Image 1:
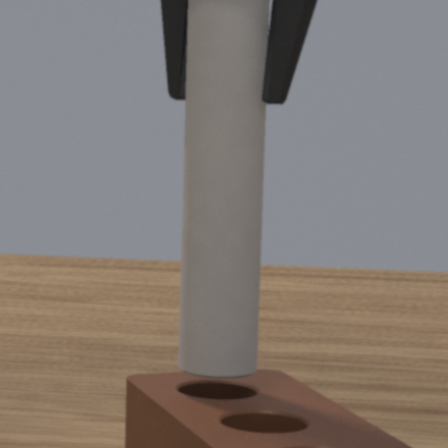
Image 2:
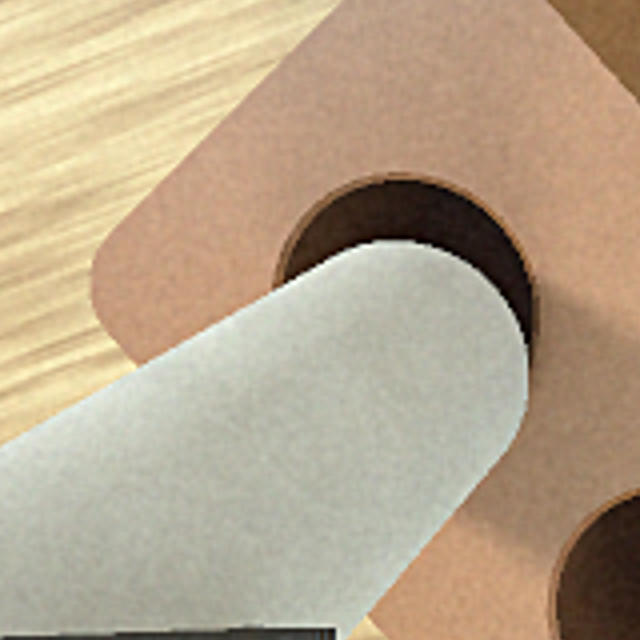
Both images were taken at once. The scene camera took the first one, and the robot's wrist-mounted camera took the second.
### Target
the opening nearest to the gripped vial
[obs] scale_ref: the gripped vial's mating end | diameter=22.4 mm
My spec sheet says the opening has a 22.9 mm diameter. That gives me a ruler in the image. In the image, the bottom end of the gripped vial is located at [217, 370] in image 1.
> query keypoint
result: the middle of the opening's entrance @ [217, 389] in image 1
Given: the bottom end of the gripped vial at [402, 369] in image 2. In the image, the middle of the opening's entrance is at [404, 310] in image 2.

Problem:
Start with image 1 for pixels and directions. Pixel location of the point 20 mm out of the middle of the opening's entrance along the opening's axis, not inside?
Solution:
[219, 320]
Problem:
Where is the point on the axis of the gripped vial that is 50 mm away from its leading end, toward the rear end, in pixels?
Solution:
[222, 196]
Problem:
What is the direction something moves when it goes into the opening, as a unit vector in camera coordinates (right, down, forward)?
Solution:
[-0.02, 0.99, 0.12]
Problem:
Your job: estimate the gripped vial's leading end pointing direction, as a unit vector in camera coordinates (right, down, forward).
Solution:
[-0.02, 0.99, 0.12]
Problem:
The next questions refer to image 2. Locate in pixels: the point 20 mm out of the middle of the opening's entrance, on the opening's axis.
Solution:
[341, 356]
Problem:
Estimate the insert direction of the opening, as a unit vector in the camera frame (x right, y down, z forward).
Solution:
[0.19, -0.22, 0.95]
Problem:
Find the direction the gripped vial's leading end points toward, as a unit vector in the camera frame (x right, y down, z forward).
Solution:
[0.19, -0.22, 0.95]
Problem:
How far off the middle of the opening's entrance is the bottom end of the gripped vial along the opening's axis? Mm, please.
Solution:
6.4 mm
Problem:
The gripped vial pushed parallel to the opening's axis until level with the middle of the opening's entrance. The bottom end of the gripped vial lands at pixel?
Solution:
[420, 354]
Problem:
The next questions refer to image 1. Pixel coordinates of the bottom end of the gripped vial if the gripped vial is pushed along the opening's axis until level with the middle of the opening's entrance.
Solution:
[216, 392]
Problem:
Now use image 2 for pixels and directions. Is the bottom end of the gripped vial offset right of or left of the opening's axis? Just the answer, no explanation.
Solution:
Right
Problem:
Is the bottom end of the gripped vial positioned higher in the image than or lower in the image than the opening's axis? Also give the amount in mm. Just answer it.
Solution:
Lower, 3.9 mm
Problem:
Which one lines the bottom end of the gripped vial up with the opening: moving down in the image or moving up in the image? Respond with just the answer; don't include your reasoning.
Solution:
Up
